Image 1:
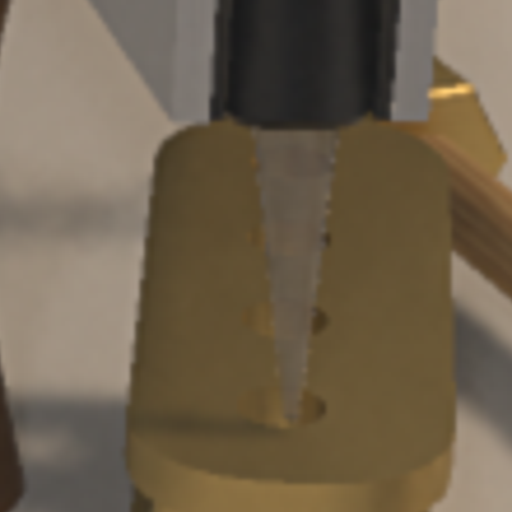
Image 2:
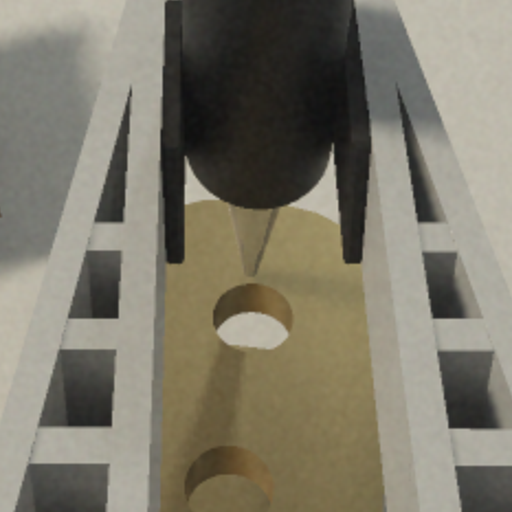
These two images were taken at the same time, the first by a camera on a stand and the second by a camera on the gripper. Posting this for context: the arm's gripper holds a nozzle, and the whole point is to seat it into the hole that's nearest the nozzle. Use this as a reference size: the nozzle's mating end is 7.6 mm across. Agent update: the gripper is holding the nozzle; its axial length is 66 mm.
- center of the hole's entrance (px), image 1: (281, 406)
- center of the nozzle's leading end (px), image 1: (290, 418)
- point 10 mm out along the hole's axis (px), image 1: (288, 307)
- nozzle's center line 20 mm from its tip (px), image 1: (294, 198)
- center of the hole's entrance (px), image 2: (252, 317)
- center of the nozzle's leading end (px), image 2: (250, 270)
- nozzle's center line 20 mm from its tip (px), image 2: (255, 182)
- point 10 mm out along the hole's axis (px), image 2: (253, 254)
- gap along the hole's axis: 1.3 mm
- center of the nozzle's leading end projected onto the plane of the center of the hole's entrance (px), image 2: (250, 277)
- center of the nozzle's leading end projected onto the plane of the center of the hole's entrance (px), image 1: (290, 430)
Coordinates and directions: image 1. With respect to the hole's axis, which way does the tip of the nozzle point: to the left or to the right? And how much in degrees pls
right, 2.8°
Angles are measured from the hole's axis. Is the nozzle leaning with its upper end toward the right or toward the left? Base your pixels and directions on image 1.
Its upper end is leaning toward the left.
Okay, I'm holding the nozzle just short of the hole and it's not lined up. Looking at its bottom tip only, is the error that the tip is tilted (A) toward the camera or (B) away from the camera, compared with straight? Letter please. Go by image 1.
A
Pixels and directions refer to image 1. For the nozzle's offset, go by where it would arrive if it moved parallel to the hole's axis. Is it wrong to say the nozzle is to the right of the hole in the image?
No
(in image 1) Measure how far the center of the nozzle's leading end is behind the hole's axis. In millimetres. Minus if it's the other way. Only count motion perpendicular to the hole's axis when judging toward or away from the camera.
-4.8
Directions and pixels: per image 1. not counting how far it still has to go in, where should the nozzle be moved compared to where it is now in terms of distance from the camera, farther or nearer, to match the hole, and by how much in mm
farther, 4.8 mm
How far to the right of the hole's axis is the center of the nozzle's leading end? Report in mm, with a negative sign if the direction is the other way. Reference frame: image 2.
-0.3
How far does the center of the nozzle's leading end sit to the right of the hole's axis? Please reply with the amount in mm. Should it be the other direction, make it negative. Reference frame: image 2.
-0.3
